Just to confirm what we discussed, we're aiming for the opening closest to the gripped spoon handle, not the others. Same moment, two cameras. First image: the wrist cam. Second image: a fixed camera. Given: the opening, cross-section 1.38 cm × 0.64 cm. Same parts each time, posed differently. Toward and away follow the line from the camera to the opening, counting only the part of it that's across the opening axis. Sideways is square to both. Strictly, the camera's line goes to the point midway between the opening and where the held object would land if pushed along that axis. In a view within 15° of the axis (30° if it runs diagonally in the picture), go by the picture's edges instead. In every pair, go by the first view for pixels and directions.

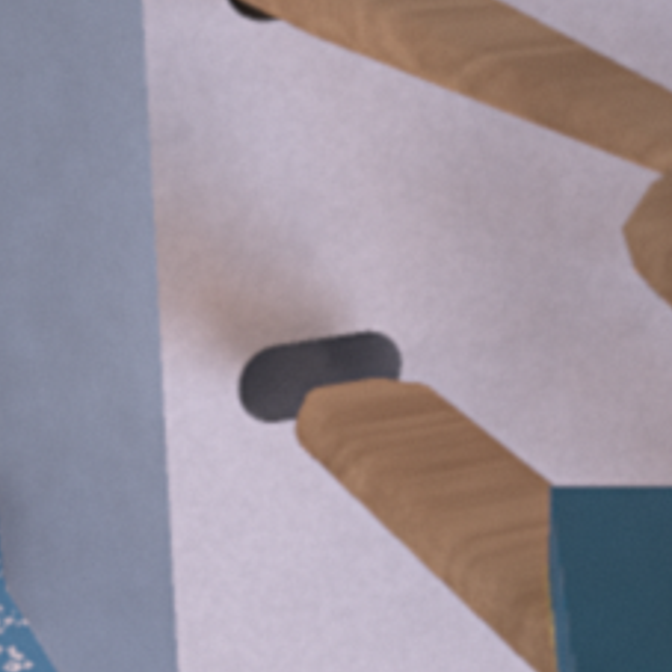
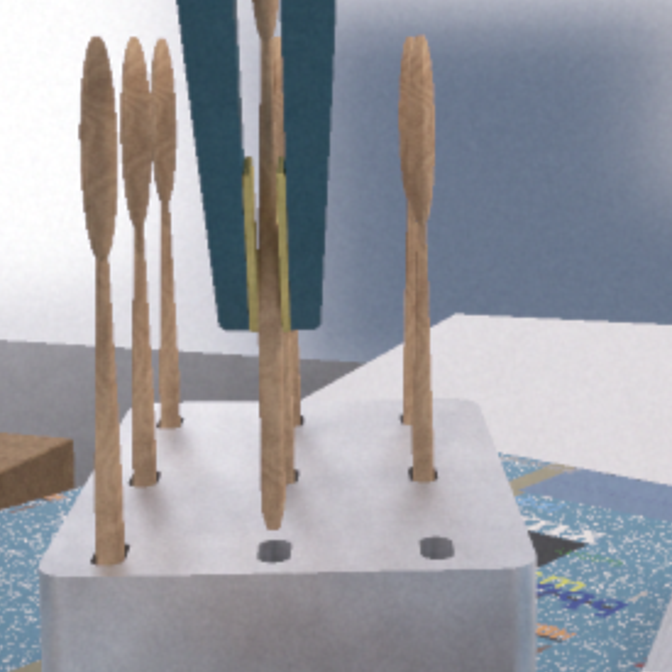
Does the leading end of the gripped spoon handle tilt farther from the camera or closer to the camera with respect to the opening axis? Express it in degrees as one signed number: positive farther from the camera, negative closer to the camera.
0
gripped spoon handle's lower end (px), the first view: (346, 399)
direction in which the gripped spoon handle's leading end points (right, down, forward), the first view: [-0.42, -0.37, 0.83]
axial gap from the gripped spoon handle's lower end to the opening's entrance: 5 mm

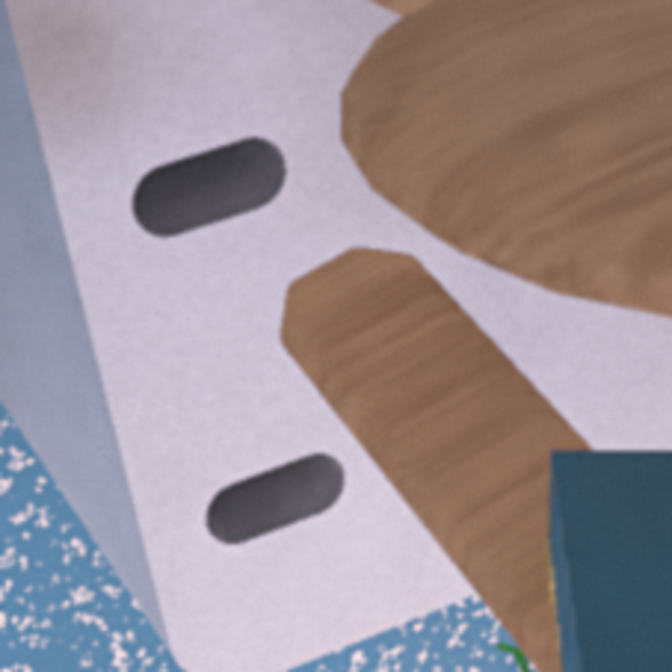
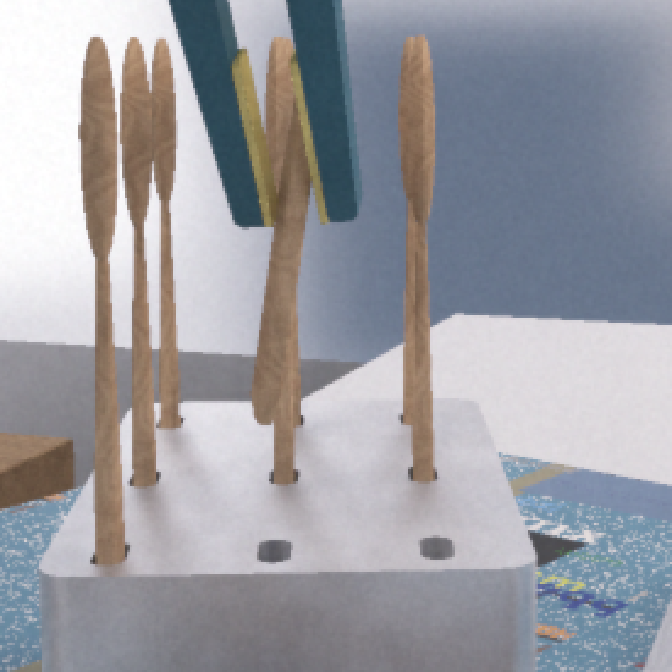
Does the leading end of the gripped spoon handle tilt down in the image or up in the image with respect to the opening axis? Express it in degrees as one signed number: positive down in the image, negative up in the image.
-9
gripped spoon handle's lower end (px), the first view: (328, 276)
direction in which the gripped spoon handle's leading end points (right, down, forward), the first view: [-0.45, -0.56, 0.70]
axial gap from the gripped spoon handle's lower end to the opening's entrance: 25 mm
